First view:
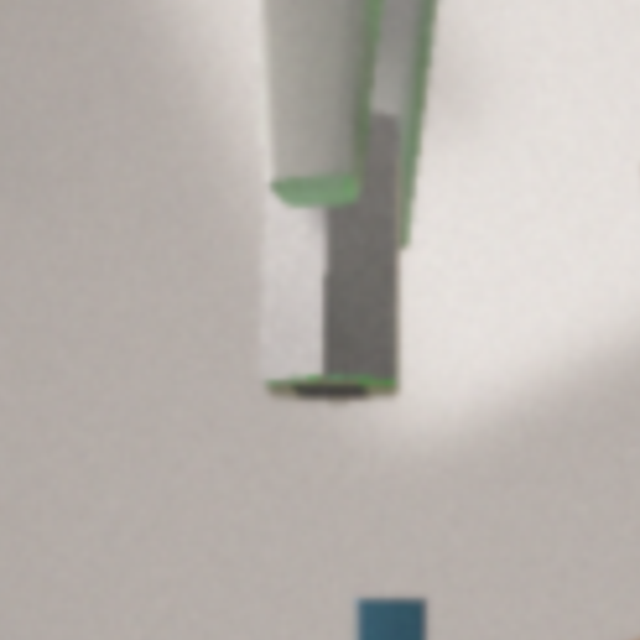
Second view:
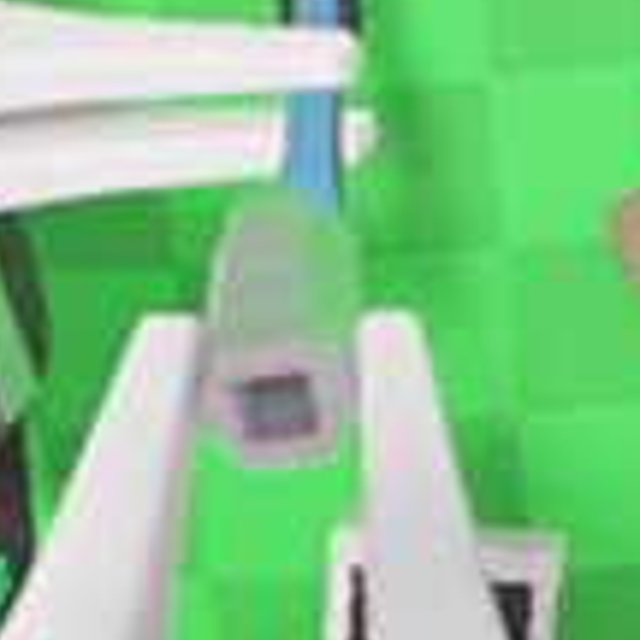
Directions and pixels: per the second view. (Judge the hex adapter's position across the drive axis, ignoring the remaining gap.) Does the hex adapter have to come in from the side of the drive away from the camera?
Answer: No

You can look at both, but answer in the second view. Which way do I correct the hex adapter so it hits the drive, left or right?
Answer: right
